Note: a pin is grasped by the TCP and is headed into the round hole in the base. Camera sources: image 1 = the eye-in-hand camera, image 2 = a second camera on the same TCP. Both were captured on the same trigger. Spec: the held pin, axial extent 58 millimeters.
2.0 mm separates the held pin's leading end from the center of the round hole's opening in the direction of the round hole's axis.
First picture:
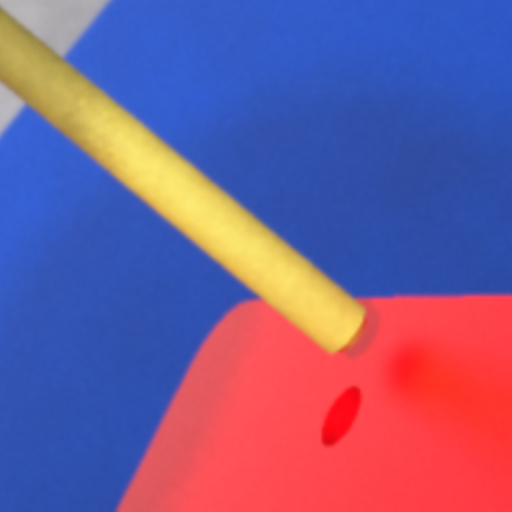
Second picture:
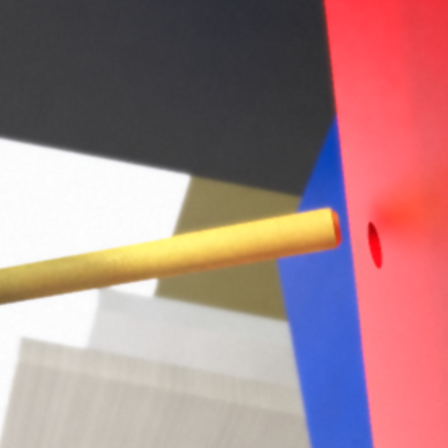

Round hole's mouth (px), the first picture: [341, 416]
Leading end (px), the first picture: [352, 335]
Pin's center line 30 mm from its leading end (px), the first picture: [29, 67]
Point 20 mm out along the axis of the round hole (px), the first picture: [106, 266]
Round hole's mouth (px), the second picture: [374, 245]
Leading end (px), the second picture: [339, 227]
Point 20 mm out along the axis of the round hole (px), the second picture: [168, 282]
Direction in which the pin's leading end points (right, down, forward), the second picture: [0.95, -0.17, -0.26]
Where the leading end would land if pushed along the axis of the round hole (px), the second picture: [359, 223]
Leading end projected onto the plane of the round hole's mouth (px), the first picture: [375, 350]

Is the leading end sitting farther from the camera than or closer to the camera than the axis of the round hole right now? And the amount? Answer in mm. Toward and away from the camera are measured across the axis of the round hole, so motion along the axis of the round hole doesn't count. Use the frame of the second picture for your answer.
Farther, 4.7 mm

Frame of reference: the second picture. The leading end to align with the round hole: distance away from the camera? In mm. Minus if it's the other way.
-4.7

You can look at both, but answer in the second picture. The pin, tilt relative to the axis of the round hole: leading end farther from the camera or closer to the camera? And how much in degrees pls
Closer, 8°

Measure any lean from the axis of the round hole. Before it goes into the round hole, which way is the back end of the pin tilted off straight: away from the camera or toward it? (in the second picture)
The back end is tilted 8° away from the camera.
